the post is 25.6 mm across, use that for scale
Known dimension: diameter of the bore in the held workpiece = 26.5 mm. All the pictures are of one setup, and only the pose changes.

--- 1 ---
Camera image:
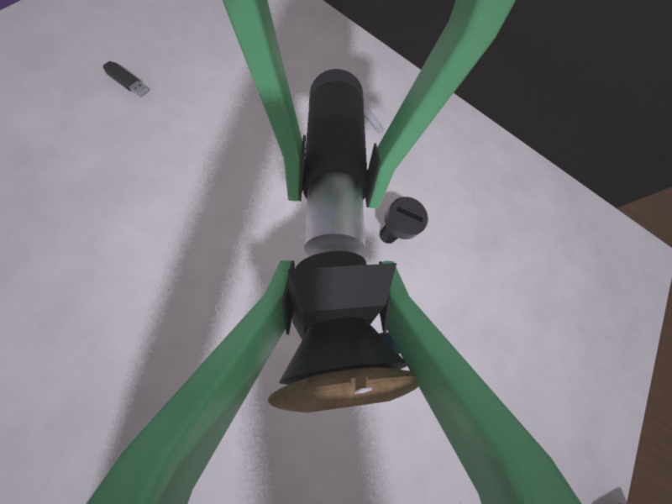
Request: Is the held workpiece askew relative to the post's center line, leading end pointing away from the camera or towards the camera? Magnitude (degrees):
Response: away, 1°
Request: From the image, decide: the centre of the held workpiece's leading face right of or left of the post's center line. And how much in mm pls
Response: left, 1.5 mm
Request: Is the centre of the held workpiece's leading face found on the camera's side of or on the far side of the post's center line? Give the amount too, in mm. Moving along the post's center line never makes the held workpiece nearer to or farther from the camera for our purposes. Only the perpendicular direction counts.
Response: far side, 5.5 mm

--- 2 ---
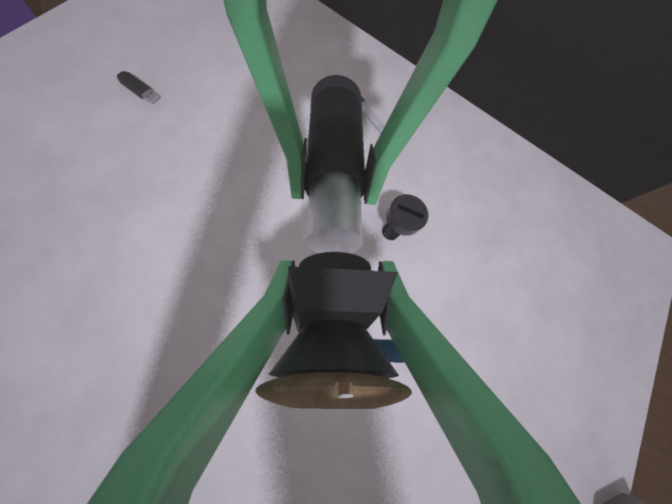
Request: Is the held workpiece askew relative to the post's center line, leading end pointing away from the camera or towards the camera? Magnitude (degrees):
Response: 0°
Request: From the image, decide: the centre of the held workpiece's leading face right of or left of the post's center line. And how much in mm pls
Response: right, 0.3 mm
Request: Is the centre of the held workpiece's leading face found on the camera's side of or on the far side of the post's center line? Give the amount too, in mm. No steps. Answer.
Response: camera's side, 2.2 mm

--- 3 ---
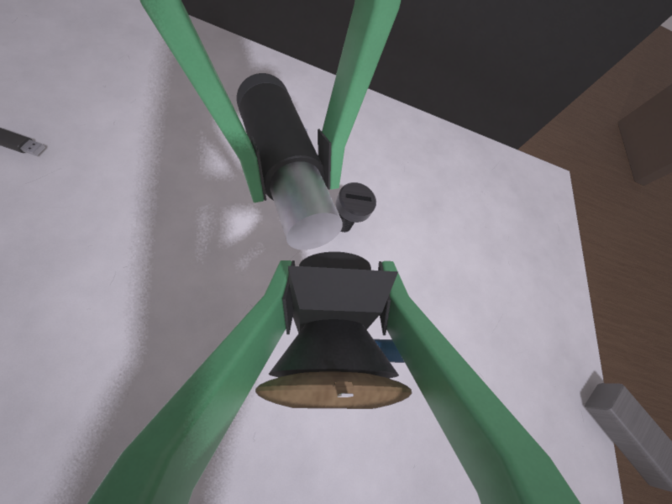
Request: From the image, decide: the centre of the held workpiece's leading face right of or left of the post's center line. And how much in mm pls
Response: right, 2.3 mm
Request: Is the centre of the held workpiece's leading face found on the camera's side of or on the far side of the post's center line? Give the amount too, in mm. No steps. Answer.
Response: far side, 5.4 mm

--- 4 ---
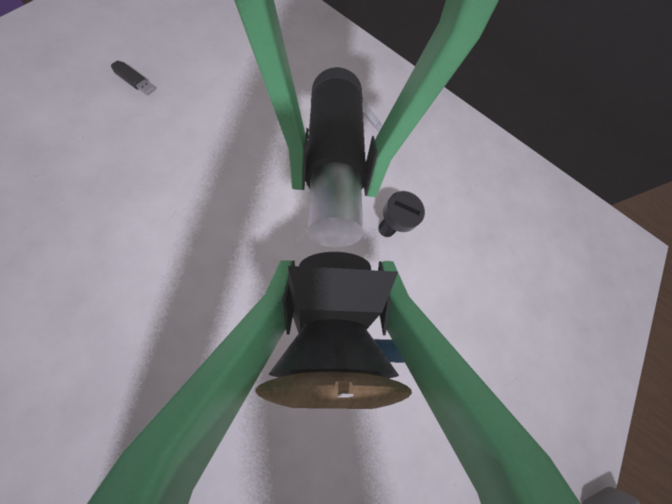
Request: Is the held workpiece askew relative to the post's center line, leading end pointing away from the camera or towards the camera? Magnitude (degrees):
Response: 0°
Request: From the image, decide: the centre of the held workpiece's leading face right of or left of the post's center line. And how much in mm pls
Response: 0.0 mm
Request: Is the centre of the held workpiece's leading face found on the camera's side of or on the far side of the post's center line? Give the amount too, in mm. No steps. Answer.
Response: 0.0 mm

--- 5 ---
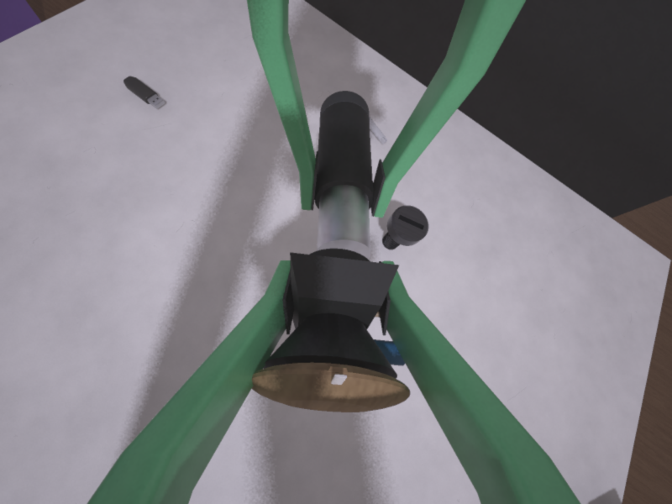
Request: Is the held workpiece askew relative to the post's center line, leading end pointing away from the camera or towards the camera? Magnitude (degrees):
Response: away, 5°
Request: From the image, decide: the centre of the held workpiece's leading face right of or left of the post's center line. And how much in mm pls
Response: left, 2.7 mm
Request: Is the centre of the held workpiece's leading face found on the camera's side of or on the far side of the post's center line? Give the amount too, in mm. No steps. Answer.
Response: camera's side, 7.3 mm

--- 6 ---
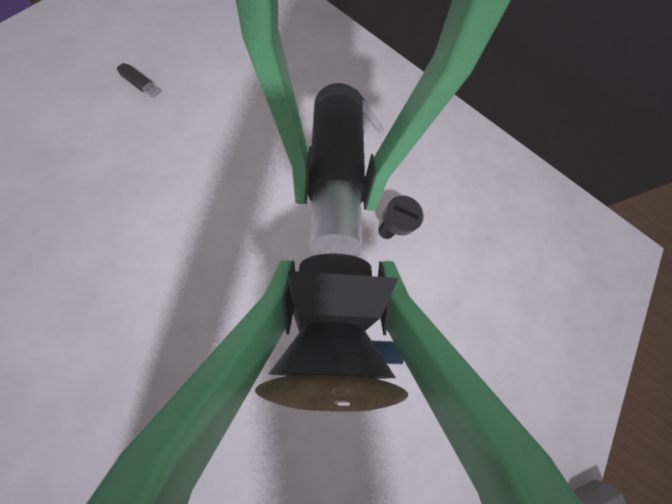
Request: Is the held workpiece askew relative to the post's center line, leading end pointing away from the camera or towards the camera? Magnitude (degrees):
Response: towards, 2°
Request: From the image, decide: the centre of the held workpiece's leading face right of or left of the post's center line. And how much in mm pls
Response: right, 0.1 mm
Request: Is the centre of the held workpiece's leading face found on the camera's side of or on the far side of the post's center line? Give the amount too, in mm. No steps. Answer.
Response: camera's side, 11.6 mm

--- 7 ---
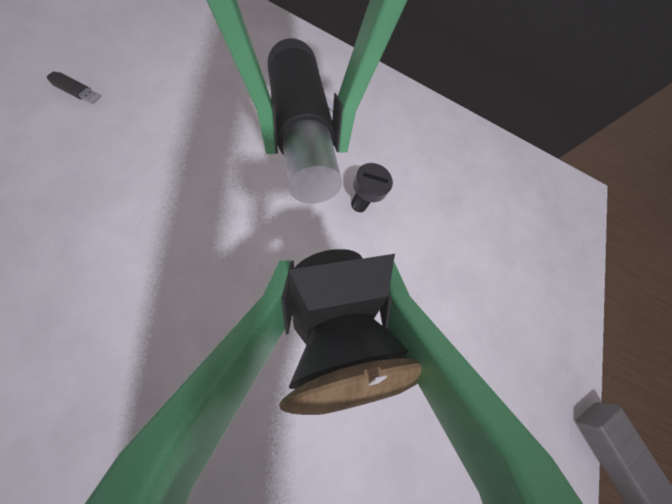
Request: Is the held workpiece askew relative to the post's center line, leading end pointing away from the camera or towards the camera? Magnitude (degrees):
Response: away, 2°
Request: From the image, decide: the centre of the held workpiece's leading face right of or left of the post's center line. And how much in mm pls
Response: left, 1.4 mm
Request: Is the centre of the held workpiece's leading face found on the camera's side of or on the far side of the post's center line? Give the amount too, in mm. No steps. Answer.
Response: far side, 6.3 mm

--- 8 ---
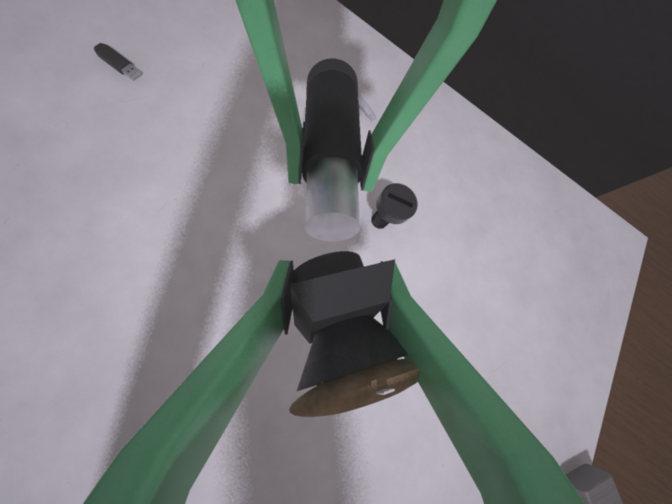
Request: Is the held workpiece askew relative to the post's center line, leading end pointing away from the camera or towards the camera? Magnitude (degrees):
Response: towards, 1°
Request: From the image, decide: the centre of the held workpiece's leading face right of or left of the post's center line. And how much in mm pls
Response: left, 2.7 mm
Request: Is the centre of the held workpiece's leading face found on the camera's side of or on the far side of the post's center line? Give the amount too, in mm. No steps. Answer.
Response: camera's side, 1.2 mm
